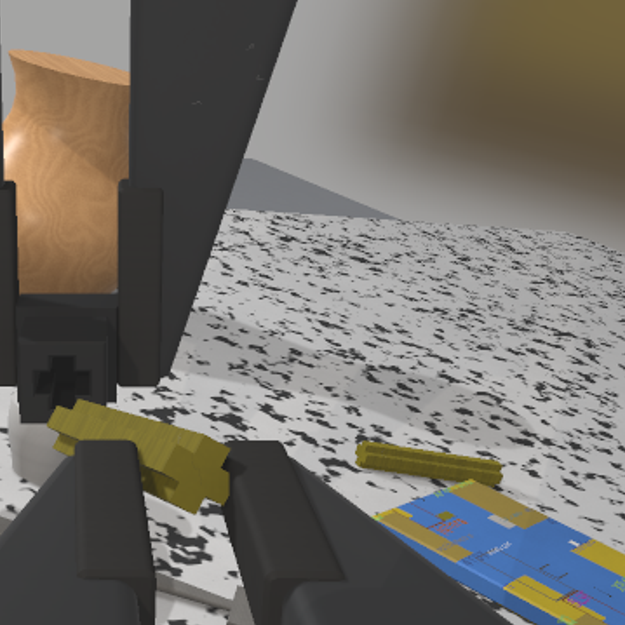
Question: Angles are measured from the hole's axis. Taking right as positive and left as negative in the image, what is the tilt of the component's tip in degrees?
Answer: -16.3°
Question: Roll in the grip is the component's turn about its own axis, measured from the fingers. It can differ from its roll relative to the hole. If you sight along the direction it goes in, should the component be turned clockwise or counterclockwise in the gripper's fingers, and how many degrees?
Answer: Counterclockwise, 29.0 degrees
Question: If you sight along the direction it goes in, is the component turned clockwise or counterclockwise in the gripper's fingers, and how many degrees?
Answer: Clockwise, 29.0 degrees
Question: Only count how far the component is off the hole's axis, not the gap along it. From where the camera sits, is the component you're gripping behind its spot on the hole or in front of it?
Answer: Behind
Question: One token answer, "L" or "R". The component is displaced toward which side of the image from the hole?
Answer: R
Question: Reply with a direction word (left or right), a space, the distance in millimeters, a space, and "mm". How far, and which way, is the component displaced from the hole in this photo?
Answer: right 2.7 mm
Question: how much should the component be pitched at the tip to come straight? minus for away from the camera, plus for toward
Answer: +16.3°
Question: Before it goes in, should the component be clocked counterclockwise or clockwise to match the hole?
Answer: counterclockwise
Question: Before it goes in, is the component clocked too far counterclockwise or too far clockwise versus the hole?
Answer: clockwise
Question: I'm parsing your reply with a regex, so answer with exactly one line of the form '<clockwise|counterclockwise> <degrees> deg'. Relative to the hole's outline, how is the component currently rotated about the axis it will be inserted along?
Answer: clockwise 31.2 deg
